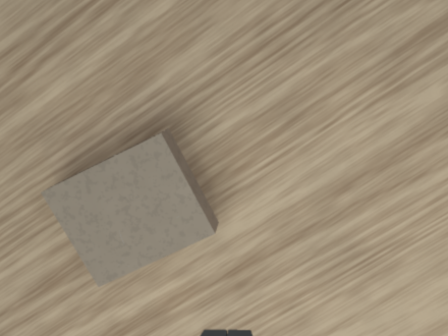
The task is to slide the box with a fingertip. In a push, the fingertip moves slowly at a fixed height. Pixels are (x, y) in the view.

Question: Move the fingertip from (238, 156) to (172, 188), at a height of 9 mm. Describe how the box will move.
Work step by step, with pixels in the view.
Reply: In the view, it goes mostly left.
The center of mass is at (133, 208).
The push's line passes through the center of mass.
Pushing left, through the center of mass, slides it with almost no turn.
Answer: It slides along with almost no turn.
